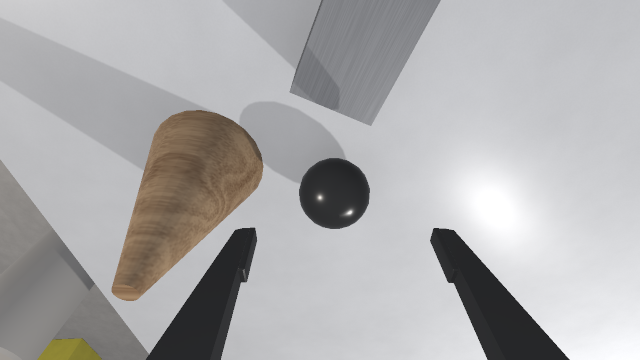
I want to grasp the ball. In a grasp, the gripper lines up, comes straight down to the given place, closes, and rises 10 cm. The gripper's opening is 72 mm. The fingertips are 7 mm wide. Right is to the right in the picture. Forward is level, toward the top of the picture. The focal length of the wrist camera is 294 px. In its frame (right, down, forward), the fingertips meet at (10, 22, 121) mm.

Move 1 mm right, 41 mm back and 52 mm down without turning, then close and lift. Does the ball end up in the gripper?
No.
